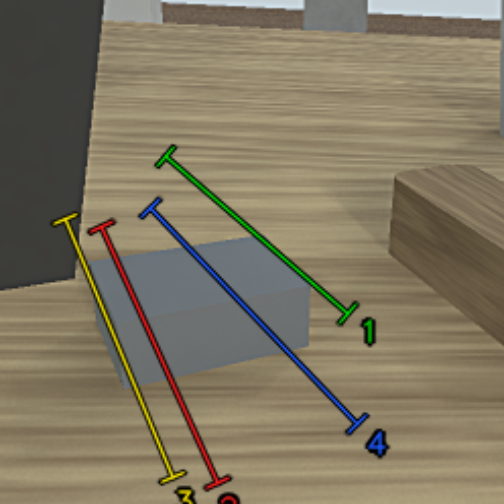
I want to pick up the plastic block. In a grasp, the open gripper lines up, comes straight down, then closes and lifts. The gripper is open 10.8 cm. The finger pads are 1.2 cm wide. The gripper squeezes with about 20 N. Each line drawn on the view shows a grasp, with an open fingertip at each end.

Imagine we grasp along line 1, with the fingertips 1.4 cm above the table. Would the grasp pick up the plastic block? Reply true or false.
false
